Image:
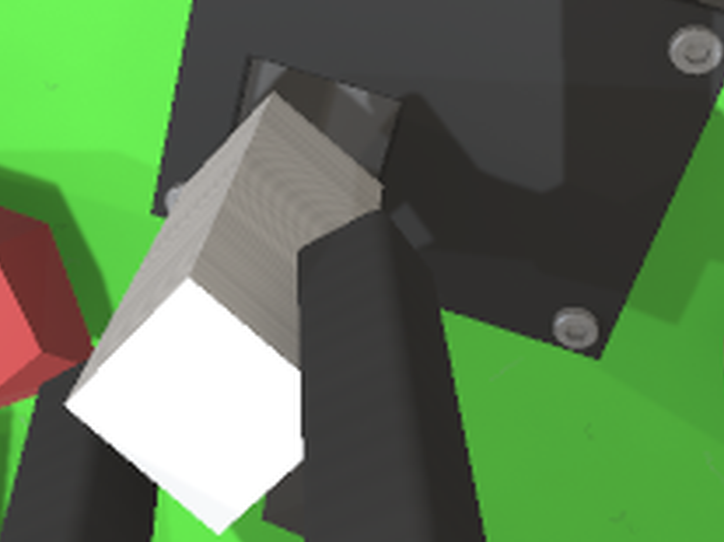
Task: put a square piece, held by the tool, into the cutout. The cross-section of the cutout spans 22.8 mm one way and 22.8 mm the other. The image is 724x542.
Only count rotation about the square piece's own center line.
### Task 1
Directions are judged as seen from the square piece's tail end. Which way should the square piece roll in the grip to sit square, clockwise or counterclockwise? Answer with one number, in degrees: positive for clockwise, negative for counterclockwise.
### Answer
+16.8
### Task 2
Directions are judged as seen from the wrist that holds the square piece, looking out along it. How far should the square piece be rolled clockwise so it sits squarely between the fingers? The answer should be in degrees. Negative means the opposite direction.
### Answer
+16.8
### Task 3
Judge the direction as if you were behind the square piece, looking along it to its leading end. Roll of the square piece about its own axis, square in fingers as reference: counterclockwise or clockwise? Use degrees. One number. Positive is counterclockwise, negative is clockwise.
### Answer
+16.8
